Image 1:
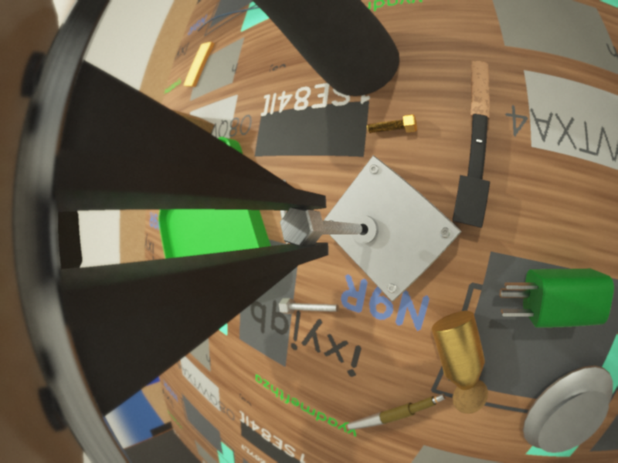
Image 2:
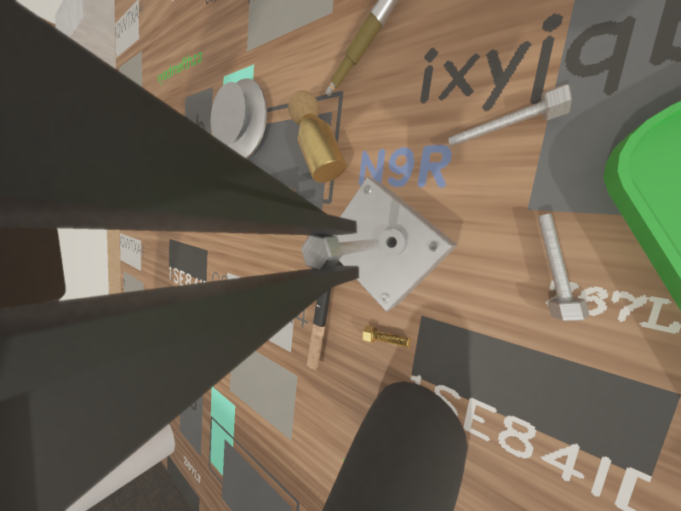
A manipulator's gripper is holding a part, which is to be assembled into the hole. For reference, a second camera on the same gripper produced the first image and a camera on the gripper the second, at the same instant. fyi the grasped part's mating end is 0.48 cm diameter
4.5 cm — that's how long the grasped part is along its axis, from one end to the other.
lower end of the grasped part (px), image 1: x=357, y=228
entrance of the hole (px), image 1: x=362, y=229
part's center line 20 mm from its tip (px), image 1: x=335, y=227
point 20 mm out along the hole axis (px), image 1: x=345, y=230
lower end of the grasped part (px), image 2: x=375, y=244
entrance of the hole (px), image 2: x=391, y=242
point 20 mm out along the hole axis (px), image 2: x=374, y=242
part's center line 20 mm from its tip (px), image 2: x=354, y=246
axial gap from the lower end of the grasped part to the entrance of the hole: 13.8 mm
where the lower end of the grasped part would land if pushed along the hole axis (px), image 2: x=386, y=243
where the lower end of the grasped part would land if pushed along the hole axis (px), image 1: x=367, y=228
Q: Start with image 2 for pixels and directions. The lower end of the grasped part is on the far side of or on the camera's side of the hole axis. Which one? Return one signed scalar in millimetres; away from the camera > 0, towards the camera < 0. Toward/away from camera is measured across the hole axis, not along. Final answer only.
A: 2.7
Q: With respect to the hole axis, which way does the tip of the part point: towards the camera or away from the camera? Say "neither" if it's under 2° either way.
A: neither
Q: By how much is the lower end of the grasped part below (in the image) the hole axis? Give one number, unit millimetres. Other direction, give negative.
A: 0.5
